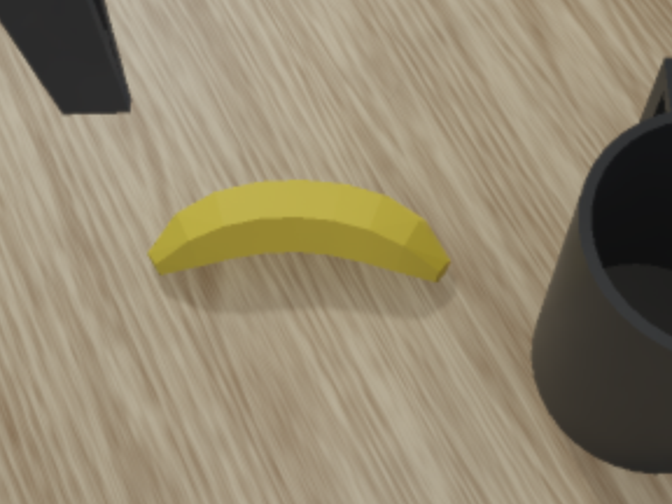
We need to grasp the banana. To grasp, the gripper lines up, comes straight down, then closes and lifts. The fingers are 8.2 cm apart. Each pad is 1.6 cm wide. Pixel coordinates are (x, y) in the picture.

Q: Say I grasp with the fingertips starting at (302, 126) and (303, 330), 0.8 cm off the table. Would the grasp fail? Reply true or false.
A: false
